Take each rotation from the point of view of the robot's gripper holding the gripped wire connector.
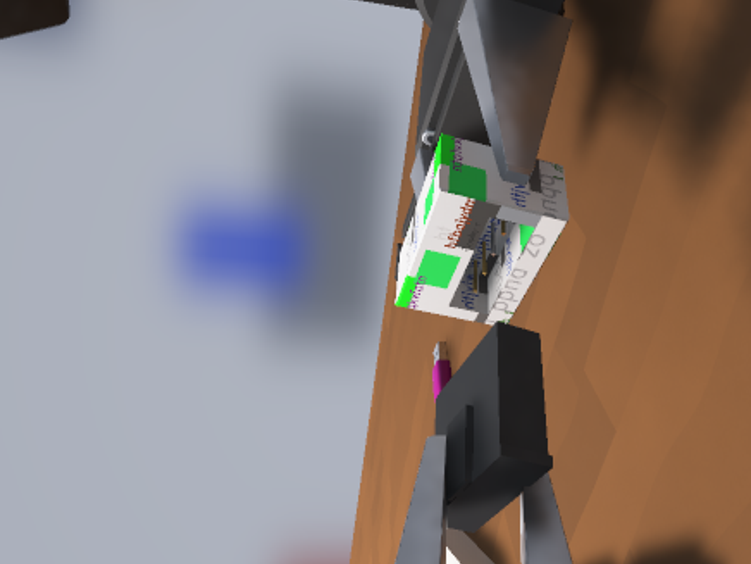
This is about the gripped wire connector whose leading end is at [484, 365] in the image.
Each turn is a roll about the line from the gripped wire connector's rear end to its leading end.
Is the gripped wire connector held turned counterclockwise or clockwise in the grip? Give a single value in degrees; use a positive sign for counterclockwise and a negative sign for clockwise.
-26
